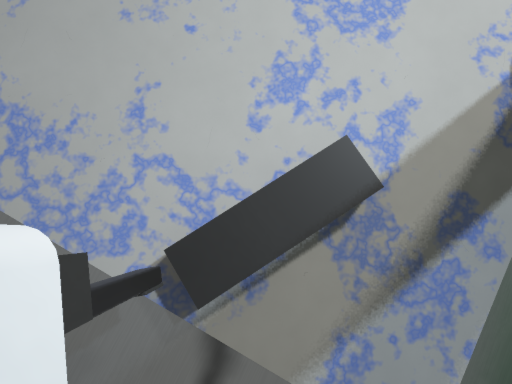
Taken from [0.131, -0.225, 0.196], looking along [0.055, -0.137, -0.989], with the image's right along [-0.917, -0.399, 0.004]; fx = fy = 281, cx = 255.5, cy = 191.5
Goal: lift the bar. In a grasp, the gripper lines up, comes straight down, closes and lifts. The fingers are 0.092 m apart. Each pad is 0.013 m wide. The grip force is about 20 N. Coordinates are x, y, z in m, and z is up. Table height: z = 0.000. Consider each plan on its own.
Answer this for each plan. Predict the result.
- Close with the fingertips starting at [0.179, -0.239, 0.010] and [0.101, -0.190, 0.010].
It's held firmly, and lifts cleanly.
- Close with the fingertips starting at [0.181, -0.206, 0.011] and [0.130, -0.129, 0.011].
It slips out as the fingers close.
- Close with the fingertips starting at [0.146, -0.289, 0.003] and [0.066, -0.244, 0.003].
It's held firmly, and lifts cleanly.
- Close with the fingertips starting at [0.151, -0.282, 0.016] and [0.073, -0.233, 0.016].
It's held firmly, and lifts cleanly.
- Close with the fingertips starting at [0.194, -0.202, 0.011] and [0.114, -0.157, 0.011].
It's held firmly, and lifts cleanly.
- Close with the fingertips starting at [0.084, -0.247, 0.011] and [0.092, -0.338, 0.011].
It slips out as the fingers close.
